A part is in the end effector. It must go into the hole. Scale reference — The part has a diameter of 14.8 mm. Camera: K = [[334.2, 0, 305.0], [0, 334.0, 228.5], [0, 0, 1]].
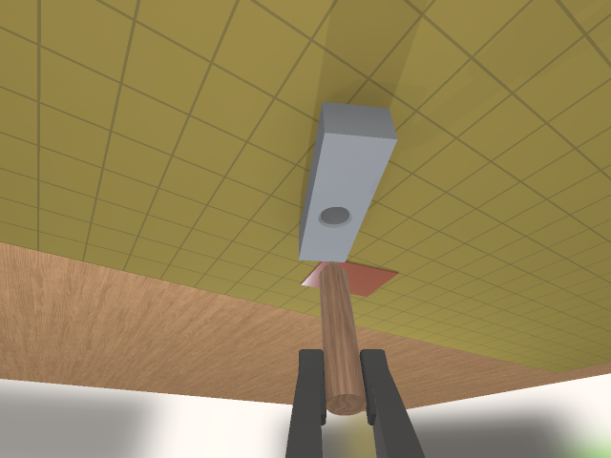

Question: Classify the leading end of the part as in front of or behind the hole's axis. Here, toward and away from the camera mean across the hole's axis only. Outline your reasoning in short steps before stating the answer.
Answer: Tip at (331, 265), hole at (335, 217)
Gap along the axis ≈ 37.2 mm
Pushed straight in, it lands at (328, 212)
Its miss has a component of 6.1 px toward the viewer
Scale that way ≈ 1.0 px/mm
Offset = 6.1 / 1.0 = 6.1 mm
Answer: in front
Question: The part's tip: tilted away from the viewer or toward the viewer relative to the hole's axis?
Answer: away
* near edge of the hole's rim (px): (334, 208)
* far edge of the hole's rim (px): (335, 226)
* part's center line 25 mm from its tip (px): (335, 298)
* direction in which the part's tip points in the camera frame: [0.00, -0.56, 0.83]
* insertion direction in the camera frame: [-0.01, -0.81, 0.59]
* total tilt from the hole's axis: 20°
